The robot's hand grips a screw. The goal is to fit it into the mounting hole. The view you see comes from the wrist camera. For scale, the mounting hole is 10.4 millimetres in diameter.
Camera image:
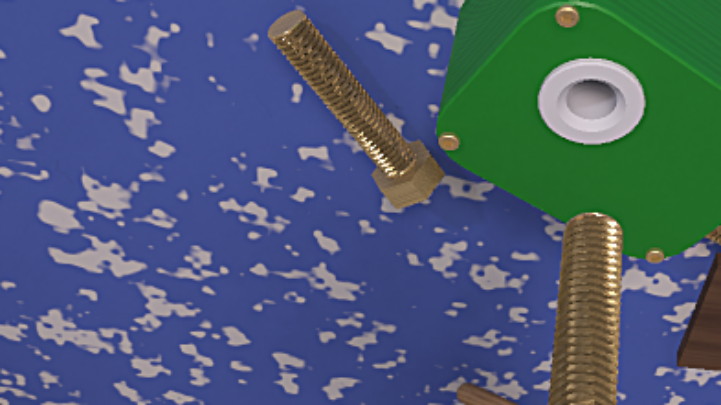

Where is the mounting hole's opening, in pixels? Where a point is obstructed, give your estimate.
(591, 105)

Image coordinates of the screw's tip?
(593, 231)

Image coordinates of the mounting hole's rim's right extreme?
(617, 106)

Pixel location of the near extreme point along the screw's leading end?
(594, 211)

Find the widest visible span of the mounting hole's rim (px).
52 px

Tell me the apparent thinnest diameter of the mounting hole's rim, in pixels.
39 px

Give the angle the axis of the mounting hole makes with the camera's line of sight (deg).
40°

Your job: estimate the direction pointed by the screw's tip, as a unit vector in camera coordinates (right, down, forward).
[0.03, -0.68, 0.73]

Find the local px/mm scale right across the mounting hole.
5.0

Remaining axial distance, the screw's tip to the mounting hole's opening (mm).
40 mm

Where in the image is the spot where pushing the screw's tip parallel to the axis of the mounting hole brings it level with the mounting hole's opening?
(596, 80)

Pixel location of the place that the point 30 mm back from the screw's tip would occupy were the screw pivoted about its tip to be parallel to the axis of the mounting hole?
(589, 385)

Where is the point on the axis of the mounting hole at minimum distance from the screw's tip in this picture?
(587, 257)

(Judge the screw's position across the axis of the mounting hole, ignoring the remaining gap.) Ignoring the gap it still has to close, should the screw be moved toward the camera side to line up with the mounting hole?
No

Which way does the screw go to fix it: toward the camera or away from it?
Away from the camera, 7 mm.

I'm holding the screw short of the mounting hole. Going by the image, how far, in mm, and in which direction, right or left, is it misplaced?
1 mm, right

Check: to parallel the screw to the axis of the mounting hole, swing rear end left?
No

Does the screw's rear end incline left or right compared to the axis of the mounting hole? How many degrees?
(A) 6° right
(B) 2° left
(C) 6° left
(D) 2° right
B
